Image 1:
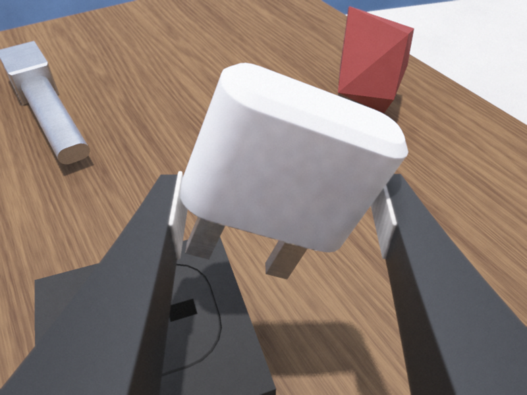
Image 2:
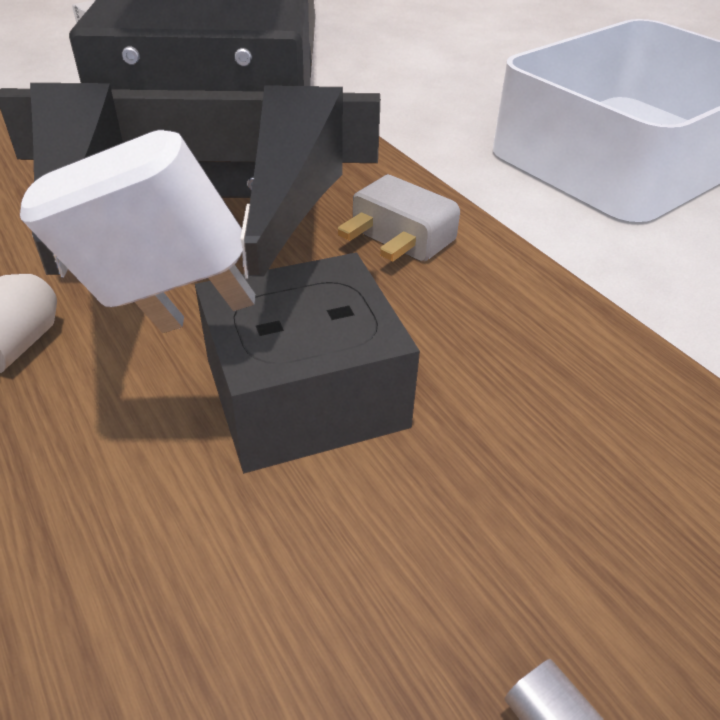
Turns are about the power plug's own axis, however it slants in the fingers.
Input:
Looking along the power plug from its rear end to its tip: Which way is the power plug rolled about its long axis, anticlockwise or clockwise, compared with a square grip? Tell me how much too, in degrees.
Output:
1.4° anticlockwise
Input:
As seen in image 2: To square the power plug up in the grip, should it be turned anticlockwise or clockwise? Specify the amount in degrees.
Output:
1.4° clockwise
